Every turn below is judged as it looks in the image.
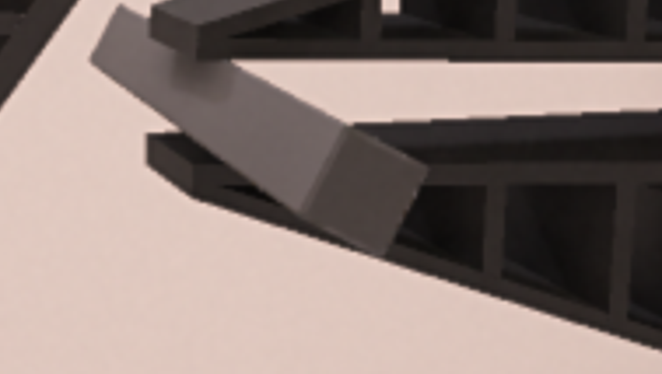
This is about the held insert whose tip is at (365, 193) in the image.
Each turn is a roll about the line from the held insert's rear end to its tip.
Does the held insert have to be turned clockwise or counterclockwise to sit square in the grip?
Counterclockwise

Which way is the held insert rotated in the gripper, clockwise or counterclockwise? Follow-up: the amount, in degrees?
Clockwise, 27°
